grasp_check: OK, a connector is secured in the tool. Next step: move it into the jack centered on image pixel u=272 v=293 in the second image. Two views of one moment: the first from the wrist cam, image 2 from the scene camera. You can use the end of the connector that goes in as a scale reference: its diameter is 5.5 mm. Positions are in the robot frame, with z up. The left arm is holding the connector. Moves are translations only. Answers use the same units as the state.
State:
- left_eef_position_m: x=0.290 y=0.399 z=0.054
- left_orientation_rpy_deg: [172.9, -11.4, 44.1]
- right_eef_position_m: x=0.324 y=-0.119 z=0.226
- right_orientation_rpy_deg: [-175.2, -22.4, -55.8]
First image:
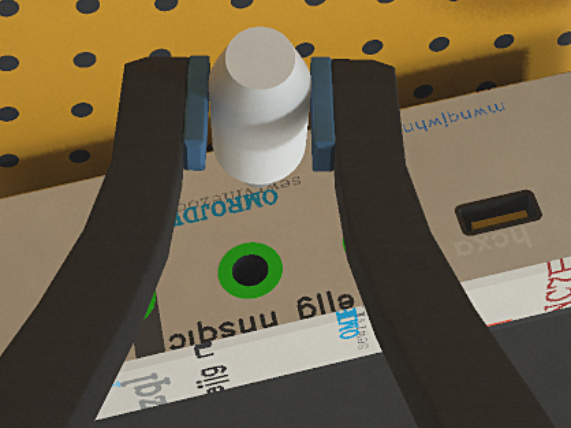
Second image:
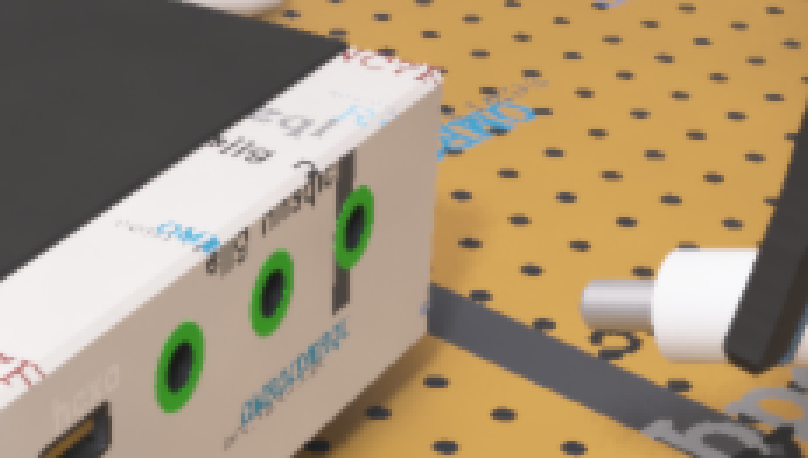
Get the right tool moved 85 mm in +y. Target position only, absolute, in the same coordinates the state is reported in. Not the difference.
x=0.324 y=-0.034 z=0.226

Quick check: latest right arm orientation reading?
[-175.2, -22.4, -55.8]
